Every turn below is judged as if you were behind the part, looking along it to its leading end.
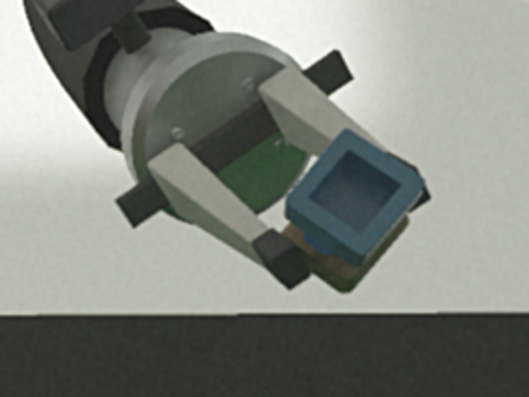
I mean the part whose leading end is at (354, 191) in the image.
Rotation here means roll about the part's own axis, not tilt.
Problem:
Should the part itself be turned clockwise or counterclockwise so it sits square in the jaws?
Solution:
counterclockwise
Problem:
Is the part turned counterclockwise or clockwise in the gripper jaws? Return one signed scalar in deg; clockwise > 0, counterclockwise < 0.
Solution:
17.2
